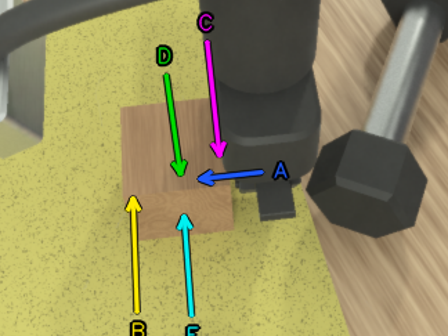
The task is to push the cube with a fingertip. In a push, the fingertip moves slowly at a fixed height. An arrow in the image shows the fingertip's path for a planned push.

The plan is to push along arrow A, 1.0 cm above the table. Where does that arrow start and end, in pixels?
From (261, 172) to (200, 178)

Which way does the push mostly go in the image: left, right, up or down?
left

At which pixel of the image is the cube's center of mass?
(178, 169)

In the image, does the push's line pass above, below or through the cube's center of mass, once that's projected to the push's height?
Through it

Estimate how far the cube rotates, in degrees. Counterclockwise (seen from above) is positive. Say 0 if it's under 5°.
0
